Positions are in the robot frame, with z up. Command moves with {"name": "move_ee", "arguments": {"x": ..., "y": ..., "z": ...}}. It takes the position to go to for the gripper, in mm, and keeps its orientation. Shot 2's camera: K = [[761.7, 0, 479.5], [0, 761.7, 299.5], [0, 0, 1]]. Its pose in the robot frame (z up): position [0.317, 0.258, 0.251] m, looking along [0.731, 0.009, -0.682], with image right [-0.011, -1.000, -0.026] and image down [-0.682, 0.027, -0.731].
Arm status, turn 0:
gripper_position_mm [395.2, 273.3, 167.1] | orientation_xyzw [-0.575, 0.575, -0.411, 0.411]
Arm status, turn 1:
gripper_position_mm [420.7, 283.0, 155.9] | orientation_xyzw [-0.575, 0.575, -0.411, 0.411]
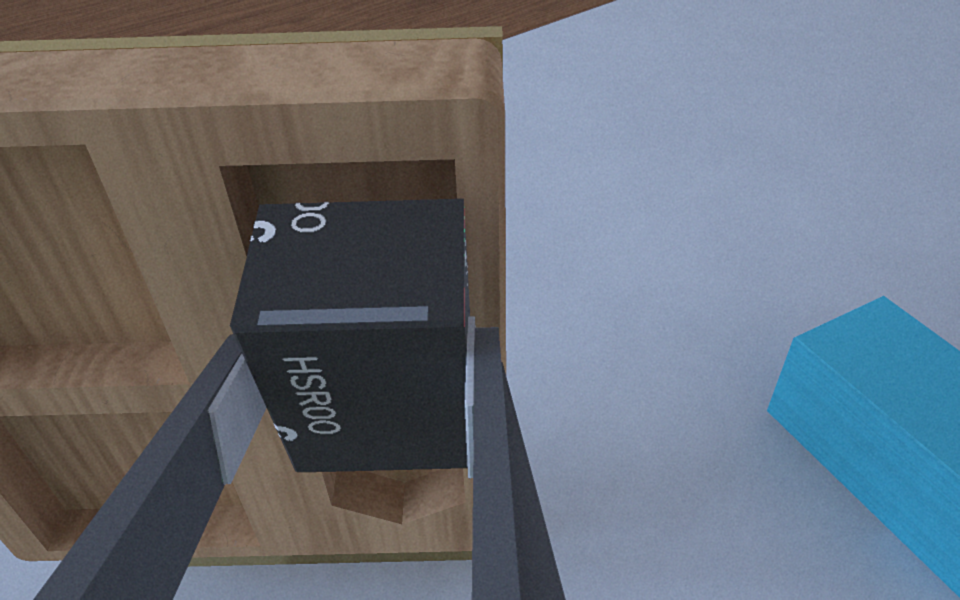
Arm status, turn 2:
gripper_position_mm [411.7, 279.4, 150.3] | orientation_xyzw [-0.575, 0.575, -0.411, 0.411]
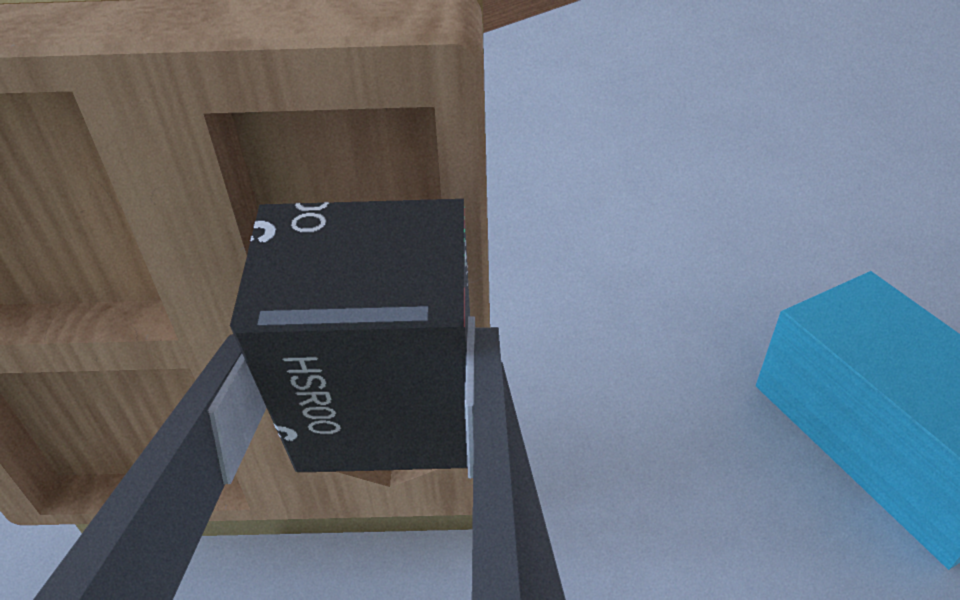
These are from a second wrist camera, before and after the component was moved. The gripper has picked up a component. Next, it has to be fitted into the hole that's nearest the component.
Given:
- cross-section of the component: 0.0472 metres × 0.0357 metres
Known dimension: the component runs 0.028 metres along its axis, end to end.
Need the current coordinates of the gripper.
[411.7, 279.4, 150.3]

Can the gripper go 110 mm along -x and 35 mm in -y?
{"name": "move_ee", "arguments": {"x": 301.7, "y": 244.4, "z": 150.3}}
